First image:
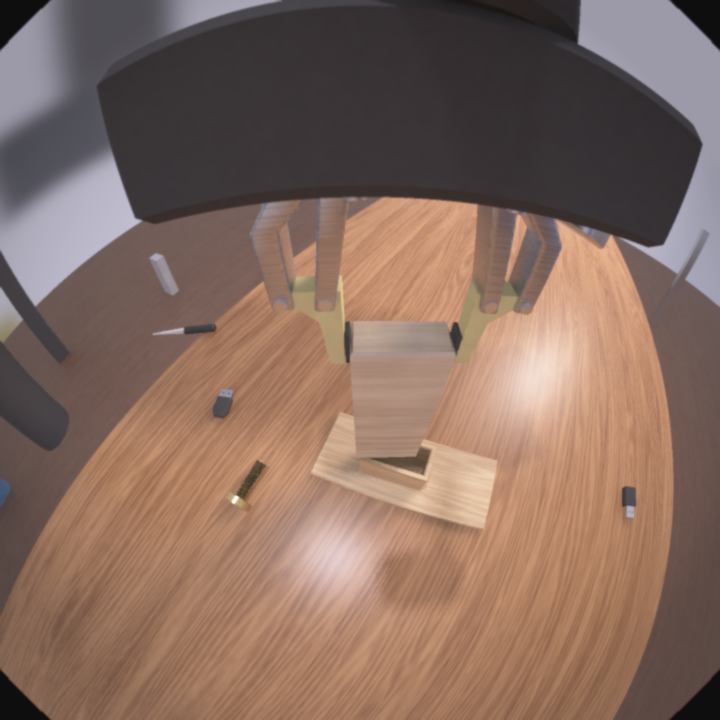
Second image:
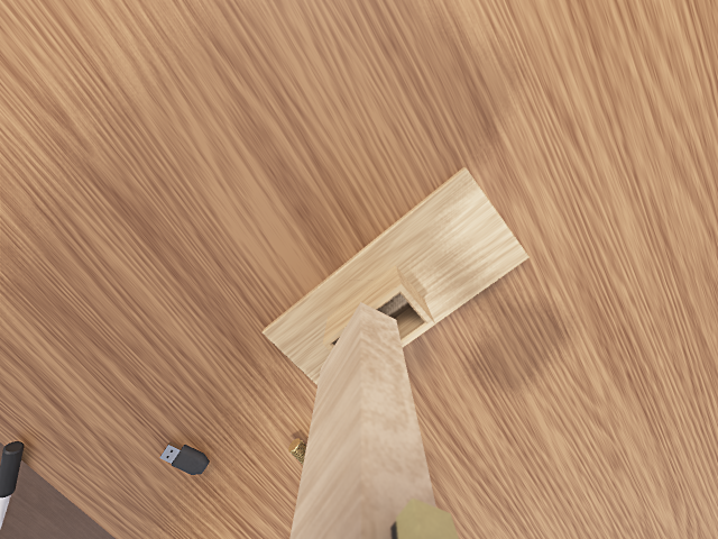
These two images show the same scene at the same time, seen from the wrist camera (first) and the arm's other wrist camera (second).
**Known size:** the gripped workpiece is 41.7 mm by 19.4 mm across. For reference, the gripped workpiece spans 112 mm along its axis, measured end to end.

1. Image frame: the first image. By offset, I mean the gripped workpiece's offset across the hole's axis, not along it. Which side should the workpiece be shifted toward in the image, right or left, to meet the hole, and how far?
Right, 10.8 mm

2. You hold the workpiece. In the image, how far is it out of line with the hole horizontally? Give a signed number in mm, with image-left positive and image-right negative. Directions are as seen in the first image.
+10.8 mm

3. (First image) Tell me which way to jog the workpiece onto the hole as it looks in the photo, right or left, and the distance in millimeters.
Right, 10.8 millimeters

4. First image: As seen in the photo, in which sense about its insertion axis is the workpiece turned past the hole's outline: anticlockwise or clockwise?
anticlockwise

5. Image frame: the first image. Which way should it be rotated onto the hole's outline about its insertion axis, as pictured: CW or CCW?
CW

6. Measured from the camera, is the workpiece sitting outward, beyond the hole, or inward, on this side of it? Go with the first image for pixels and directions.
Outward

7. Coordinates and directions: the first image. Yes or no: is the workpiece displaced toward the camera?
No

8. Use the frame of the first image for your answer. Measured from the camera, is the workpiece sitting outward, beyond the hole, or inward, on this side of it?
Outward
